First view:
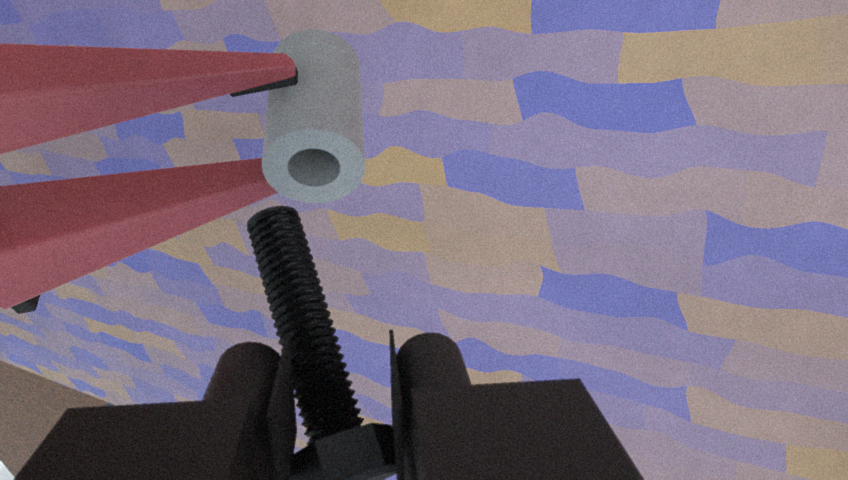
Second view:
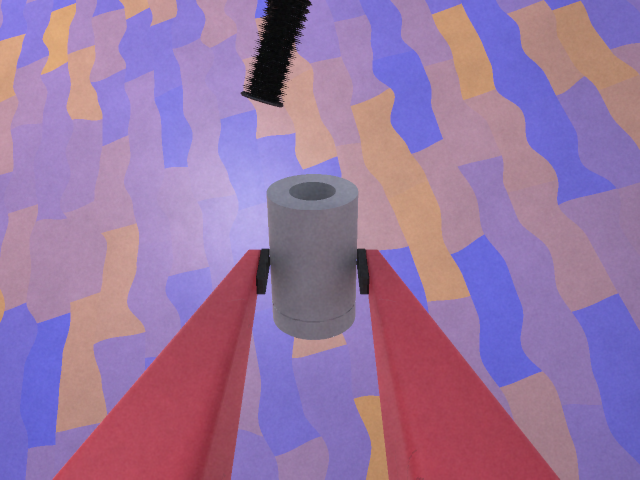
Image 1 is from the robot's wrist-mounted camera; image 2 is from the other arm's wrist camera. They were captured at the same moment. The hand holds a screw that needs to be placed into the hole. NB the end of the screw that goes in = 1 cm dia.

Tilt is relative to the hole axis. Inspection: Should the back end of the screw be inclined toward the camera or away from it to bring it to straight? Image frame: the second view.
The back end should be inclined 12° toward the camera.
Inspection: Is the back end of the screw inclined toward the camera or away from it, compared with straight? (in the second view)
The back end is inclined 12° away from the camera.
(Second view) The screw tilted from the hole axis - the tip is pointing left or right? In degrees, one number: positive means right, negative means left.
-18
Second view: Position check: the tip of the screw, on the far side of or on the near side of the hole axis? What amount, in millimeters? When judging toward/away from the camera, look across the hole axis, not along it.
Near side, 4.1 mm
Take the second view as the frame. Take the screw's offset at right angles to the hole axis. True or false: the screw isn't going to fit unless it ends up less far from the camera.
False
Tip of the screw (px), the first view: [272, 218]
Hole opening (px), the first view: [314, 168]
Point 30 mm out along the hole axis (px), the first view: [312, 278]
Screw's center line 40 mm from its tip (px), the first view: [335, 429]
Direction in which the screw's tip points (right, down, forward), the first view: [-0.34, -0.86, 0.38]
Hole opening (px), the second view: [312, 190]
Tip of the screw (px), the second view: [261, 101]
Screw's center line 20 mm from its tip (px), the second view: [287, 7]
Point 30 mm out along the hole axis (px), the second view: [310, 64]
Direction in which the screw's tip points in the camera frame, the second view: [-0.29, 0.92, 0.25]
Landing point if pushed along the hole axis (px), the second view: [266, 199]
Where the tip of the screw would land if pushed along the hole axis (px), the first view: [278, 135]
